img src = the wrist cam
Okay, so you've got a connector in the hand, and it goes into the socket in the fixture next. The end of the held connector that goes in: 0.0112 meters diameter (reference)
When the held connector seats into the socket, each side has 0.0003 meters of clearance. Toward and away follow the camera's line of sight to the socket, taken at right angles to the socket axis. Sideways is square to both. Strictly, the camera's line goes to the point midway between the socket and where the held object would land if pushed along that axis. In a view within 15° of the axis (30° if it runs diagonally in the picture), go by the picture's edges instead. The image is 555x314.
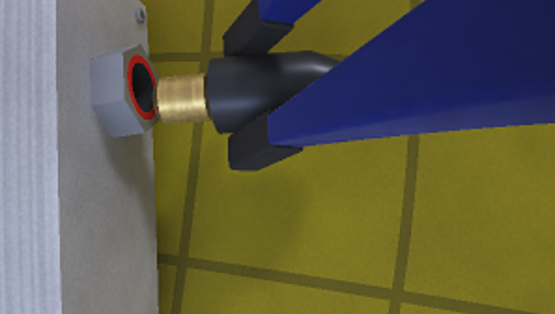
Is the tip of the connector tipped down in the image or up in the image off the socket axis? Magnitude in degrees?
Up, 3°

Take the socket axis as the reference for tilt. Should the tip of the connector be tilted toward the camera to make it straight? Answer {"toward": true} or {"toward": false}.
{"toward": false}

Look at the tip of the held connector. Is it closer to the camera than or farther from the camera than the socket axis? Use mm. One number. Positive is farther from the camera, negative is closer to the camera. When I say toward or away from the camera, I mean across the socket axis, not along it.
3.5
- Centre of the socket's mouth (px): [143, 87]
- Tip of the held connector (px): [158, 101]
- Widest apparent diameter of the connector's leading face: 33 px
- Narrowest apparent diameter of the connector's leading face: 10 px
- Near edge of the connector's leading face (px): [153, 103]
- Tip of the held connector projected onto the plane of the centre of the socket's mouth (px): [152, 102]
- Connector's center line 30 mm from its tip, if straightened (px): [284, 83]
